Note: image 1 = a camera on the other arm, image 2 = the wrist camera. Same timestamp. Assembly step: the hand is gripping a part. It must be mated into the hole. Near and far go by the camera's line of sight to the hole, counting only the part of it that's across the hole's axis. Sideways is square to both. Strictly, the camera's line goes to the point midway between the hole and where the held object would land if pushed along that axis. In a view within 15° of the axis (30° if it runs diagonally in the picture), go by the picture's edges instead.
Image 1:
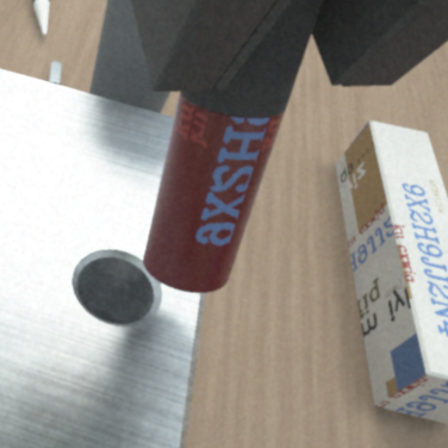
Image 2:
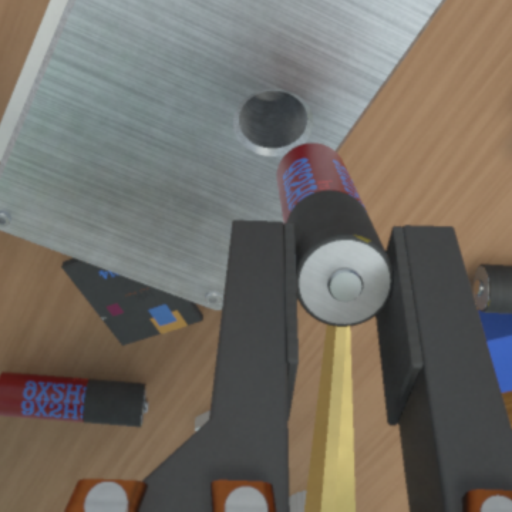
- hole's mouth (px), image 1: (116, 285)
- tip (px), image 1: (184, 268)
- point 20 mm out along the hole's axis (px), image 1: (147, 220)
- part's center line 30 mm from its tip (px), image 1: (231, 98)
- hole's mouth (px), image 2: (273, 123)
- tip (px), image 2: (311, 175)
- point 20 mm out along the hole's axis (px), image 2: (276, 179)
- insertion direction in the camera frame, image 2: [0.02, -0.54, 0.84]
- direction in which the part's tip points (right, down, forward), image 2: [0.01, -0.23, 0.97]
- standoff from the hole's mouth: 12 mm
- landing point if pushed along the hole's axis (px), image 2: (307, 142)
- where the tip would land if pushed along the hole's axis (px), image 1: (162, 304)

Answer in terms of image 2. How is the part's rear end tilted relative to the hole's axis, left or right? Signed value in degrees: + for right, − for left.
3

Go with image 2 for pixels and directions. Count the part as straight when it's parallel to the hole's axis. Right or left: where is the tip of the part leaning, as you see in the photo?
left

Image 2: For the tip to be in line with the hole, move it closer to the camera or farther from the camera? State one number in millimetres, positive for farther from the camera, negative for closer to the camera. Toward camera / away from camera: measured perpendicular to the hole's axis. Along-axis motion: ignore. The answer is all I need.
-6

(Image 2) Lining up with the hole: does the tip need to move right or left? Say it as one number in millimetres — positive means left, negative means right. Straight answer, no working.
7

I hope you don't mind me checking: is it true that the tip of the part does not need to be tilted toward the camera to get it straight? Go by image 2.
No

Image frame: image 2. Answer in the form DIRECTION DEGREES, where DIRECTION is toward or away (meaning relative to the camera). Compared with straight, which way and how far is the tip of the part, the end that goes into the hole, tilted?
away 19
